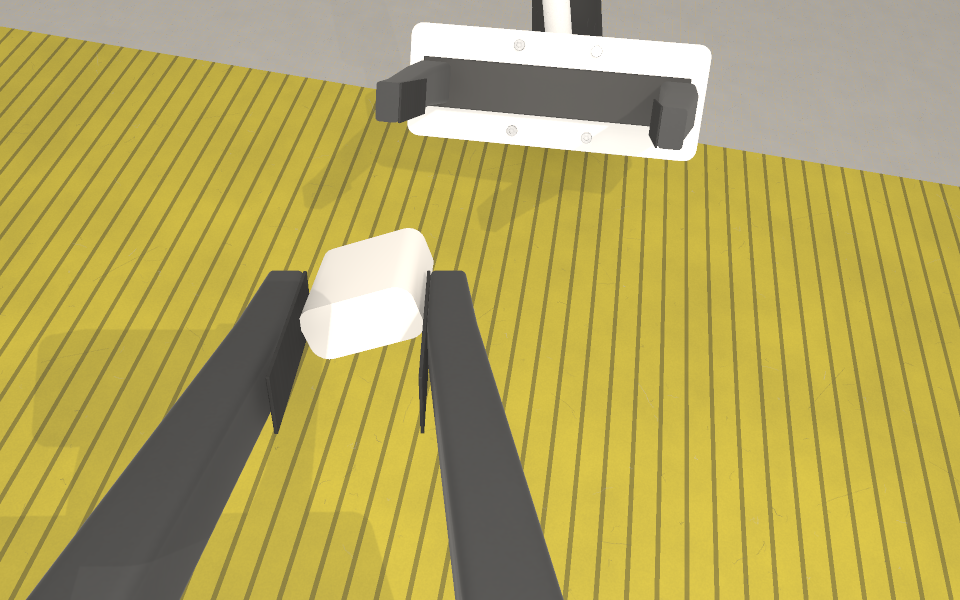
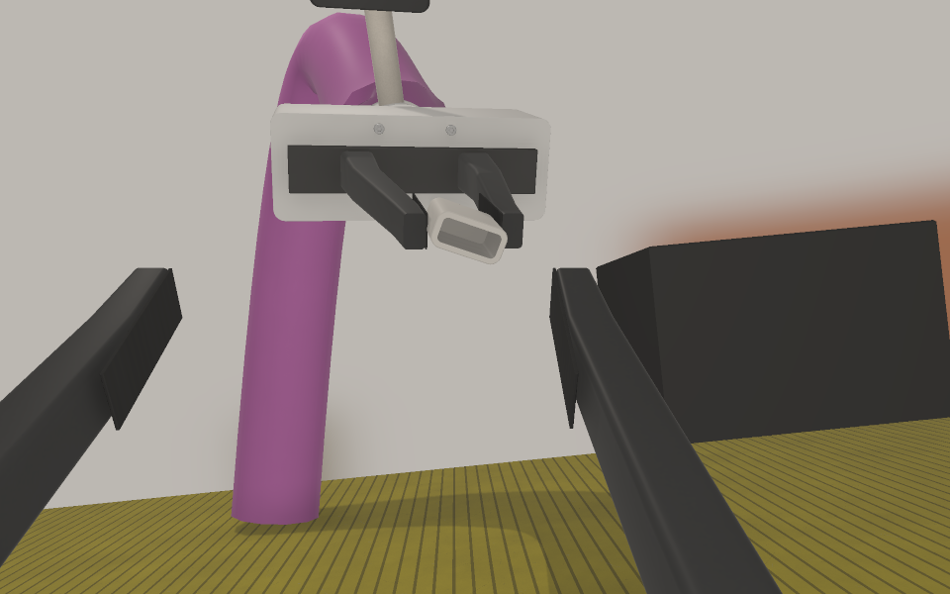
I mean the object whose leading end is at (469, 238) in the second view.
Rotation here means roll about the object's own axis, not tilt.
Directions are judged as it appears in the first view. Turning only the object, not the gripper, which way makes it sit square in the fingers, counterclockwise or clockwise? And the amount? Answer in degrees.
Clockwise, 19 deg

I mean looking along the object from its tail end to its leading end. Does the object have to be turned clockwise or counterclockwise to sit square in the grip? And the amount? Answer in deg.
Clockwise, 19 deg

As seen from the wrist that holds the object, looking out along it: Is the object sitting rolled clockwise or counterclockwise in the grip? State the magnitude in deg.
Counterclockwise, 19 deg

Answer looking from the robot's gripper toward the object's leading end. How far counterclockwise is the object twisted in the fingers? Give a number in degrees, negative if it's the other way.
19
